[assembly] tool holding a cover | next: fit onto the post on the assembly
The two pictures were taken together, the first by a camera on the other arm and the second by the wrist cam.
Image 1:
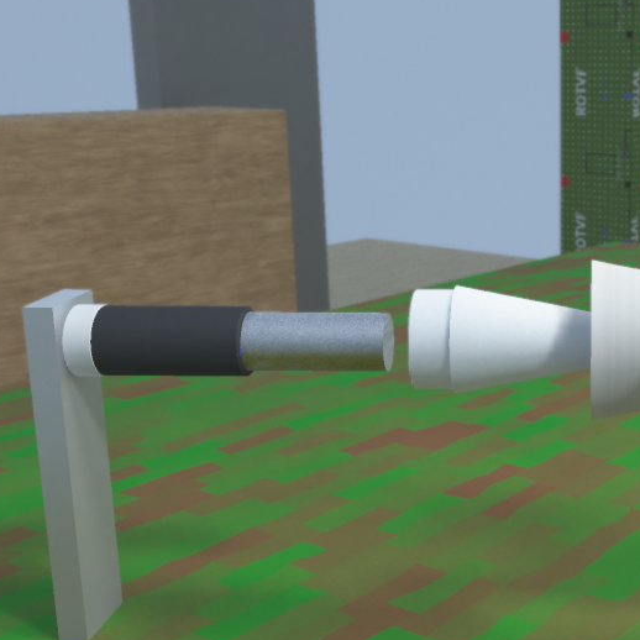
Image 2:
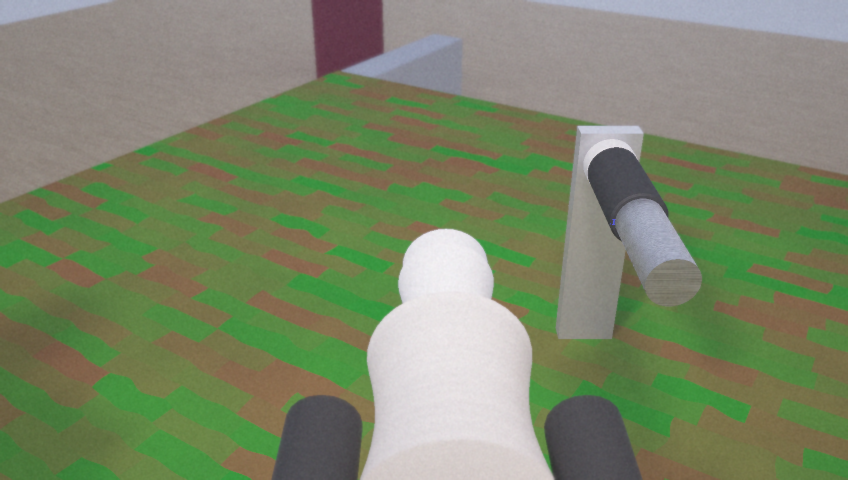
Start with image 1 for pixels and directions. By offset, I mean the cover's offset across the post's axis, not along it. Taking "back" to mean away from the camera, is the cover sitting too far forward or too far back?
too far forward
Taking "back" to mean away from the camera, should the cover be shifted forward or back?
back
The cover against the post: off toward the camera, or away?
toward the camera
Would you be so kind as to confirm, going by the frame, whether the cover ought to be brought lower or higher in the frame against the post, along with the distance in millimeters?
Lower, 0.7 mm
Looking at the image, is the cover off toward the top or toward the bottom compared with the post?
It's off toward the top of the image.
